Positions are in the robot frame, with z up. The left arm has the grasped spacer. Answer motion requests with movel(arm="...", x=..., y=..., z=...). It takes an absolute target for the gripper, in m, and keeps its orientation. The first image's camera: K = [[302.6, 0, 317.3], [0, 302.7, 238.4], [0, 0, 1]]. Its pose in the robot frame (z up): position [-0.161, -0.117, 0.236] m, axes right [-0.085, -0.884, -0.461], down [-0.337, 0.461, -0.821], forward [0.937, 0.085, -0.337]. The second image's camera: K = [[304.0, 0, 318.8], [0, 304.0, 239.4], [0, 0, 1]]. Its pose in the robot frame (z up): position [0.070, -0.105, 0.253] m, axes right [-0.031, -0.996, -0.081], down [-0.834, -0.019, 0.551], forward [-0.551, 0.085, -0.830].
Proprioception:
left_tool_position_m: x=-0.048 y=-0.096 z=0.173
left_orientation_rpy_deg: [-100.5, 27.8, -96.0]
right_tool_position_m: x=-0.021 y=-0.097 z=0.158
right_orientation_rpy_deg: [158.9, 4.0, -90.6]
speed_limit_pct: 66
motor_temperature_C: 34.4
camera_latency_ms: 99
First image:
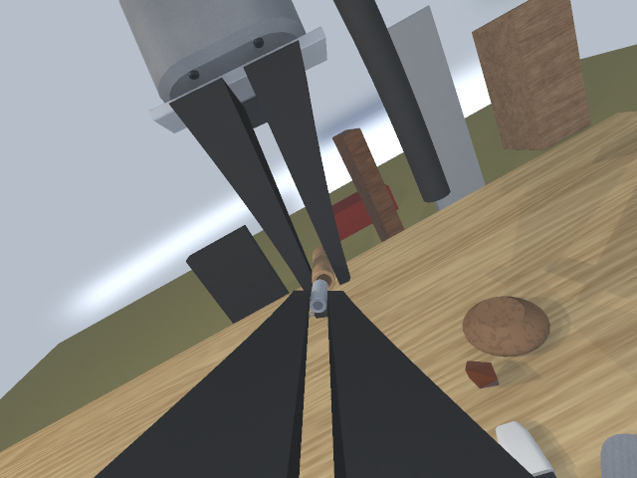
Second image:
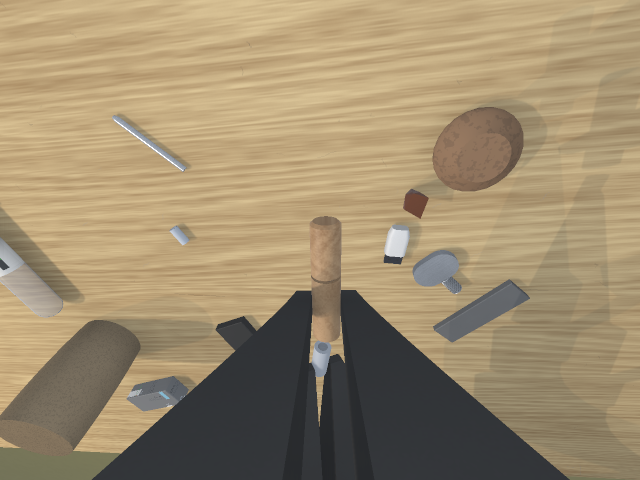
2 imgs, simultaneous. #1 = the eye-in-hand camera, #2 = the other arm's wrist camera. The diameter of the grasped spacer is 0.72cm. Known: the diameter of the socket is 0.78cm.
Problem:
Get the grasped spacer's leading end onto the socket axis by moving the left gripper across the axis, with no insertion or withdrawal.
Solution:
movel(arm="left", x=-0.048, y=-0.098, z=0.172)
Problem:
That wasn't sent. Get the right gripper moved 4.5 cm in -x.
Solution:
movel(arm="right", x=-0.066, y=-0.097, z=0.158)
